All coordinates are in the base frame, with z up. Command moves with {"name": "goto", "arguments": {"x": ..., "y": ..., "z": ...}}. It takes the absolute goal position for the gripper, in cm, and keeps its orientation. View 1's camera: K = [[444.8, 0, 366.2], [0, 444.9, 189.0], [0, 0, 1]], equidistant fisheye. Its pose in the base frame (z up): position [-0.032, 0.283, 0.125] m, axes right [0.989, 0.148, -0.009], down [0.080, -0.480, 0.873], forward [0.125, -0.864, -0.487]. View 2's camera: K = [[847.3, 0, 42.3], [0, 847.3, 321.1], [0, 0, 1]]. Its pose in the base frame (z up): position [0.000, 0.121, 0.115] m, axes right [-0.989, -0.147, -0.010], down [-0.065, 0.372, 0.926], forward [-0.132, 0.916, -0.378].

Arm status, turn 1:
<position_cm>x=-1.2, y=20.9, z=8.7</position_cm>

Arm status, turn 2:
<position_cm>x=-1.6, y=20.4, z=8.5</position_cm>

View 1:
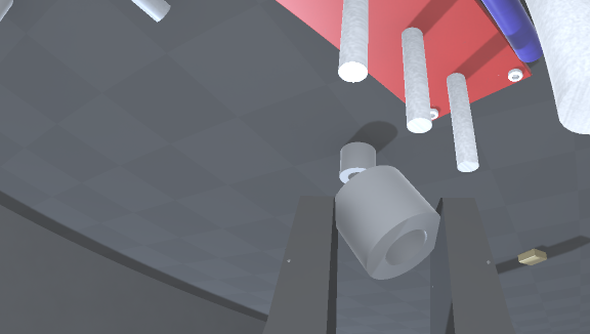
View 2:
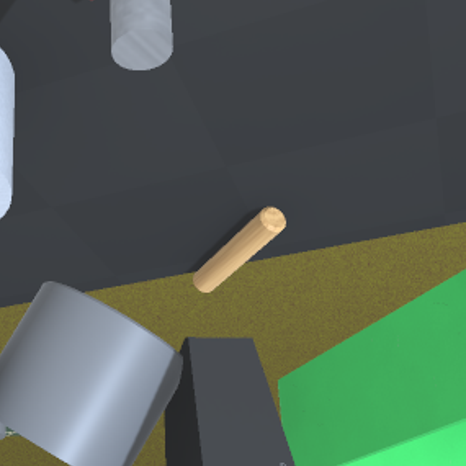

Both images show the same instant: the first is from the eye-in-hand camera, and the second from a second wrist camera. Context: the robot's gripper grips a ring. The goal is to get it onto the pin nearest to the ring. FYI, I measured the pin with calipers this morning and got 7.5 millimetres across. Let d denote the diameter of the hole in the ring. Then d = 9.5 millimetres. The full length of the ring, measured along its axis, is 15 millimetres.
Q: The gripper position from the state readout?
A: x=-1.6, y=20.4, z=8.5
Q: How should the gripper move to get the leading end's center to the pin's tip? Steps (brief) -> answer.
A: Now at x=-1.6, y=20.4, z=8.5
Move by x=-0.4, y=0.0, z=-3.6
x: -1.6 - 0.4 = -2.0
y: 20.4 + 0.0 = 20.4
z: 8.5 - 3.6 = 4.9
Answer: {"name": "goto", "arguments": {"x": -2.0, "y": 20.4, "z": 4.9}}
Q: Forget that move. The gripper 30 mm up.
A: {"name": "goto", "arguments": {"x": -1.6, "y": 20.4, "z": 11.5}}
